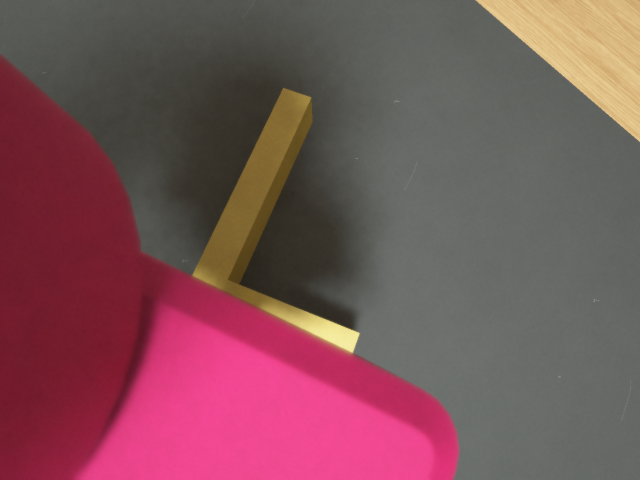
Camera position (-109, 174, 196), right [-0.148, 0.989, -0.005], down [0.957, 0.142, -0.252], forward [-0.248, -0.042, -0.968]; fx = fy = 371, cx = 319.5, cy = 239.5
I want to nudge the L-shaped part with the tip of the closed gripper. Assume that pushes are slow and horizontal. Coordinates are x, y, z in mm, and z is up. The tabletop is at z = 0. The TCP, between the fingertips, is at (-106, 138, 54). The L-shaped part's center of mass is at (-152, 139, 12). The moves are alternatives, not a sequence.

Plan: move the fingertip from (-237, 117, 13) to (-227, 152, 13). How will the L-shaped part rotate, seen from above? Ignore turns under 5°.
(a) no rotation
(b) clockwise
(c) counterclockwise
b

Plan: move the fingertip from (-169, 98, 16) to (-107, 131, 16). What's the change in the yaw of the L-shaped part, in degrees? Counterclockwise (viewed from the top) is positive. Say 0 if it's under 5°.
19

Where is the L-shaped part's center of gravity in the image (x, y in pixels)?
(265, 240)

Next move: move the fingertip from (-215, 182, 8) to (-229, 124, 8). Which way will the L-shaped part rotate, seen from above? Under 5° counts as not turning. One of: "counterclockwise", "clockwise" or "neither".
counterclockwise

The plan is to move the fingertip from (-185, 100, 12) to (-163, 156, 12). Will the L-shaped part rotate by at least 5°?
Yes.
